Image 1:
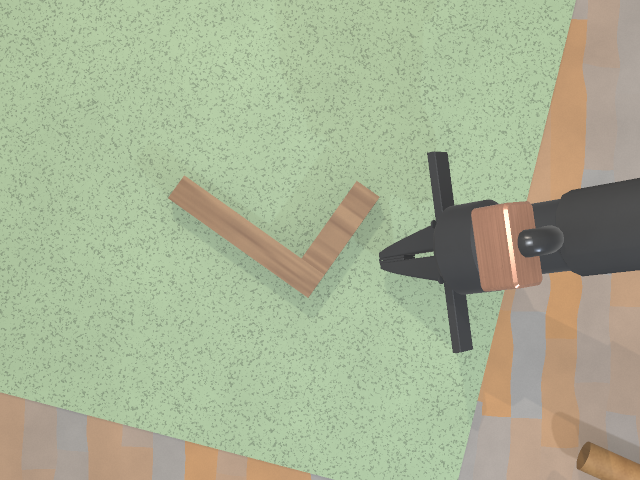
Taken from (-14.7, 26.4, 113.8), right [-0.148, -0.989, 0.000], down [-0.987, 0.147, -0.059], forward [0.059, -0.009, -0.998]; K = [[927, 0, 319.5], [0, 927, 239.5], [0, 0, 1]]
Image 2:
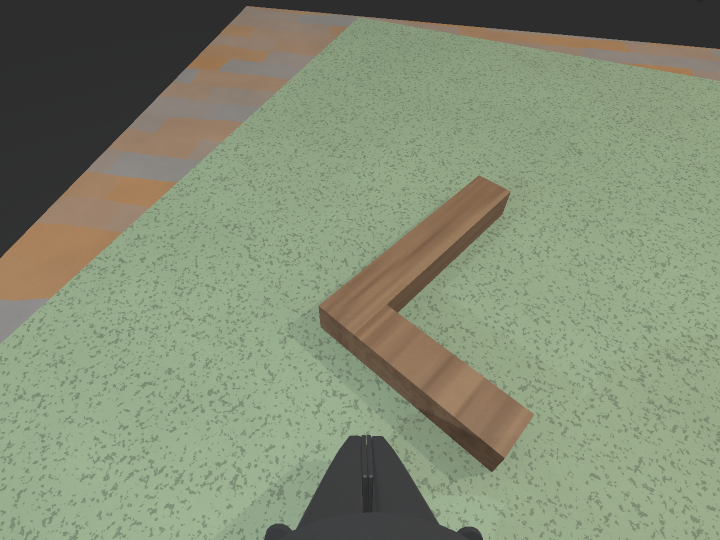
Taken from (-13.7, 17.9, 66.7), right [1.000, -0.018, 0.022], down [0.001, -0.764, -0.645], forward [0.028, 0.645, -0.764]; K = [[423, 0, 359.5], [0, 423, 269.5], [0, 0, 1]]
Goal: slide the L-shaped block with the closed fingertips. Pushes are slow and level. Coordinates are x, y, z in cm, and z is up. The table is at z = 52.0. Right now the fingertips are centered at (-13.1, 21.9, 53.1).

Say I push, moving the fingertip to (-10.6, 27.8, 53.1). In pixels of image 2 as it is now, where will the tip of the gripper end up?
(423, 299)

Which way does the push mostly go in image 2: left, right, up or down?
up

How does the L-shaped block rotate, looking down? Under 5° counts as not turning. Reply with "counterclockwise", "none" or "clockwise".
none
